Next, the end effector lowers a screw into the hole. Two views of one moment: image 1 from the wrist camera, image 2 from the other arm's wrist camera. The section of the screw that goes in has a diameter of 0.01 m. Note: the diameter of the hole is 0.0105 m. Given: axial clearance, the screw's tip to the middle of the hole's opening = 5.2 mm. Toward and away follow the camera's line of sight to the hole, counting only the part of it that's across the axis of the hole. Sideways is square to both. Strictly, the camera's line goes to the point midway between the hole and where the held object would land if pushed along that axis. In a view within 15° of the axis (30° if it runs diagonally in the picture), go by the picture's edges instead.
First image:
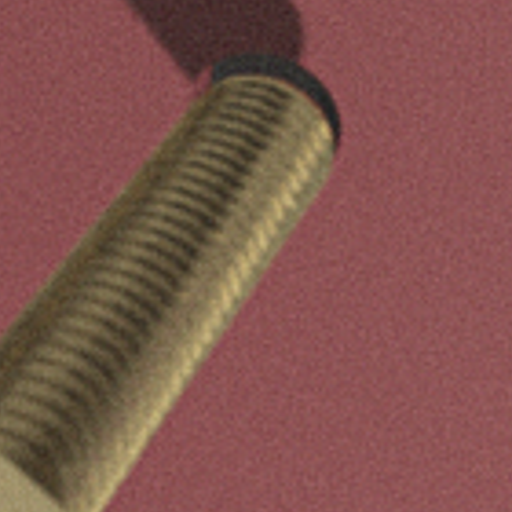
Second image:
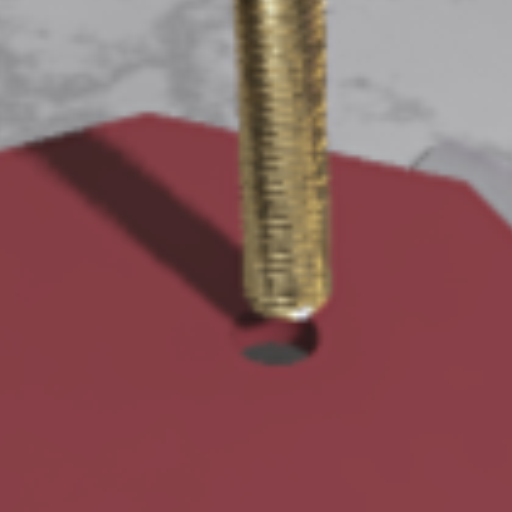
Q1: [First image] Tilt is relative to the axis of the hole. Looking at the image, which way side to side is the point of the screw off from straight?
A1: Right
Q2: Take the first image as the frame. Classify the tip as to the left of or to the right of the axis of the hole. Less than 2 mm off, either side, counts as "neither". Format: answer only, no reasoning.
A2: neither
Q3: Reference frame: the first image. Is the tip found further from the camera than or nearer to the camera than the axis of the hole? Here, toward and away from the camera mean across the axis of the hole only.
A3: nearer
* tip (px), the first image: (263, 137)
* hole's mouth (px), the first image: (263, 121)
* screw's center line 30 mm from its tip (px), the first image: (78, 385)
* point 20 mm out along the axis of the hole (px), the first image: (174, 270)
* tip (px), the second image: (288, 292)
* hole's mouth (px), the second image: (275, 335)
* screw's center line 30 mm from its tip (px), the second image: (281, 77)
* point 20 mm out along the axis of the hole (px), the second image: (282, 197)
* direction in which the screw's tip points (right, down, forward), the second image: [0.04, 0.84, 0.55]
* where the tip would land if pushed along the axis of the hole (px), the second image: (286, 326)
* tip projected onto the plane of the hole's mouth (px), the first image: (284, 103)
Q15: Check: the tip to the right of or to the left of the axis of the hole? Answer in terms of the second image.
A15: right
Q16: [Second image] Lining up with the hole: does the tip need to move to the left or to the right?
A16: left
